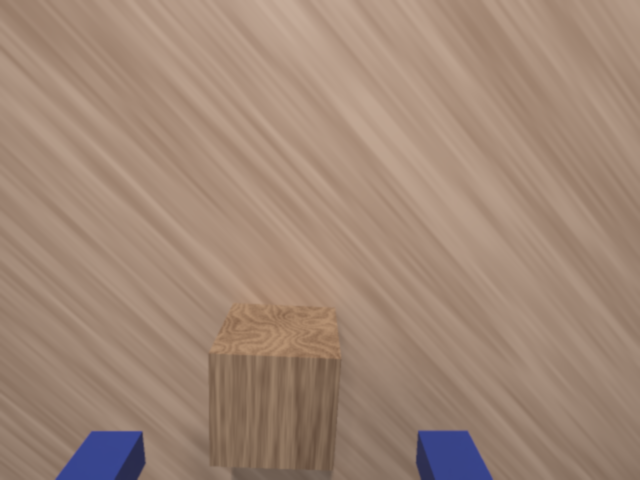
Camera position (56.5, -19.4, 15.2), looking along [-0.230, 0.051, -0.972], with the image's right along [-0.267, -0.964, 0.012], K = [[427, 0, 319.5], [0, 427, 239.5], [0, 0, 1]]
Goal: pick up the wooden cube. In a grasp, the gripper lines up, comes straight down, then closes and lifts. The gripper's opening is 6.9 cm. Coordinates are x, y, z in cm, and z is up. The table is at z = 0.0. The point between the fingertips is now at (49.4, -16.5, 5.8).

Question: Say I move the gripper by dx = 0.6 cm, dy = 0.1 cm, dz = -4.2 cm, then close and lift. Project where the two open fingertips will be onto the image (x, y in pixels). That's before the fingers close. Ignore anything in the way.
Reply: (183, 346) and (383, 346)

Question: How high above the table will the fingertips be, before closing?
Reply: 1.7 cm

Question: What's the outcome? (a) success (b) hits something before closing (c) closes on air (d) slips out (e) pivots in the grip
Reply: a
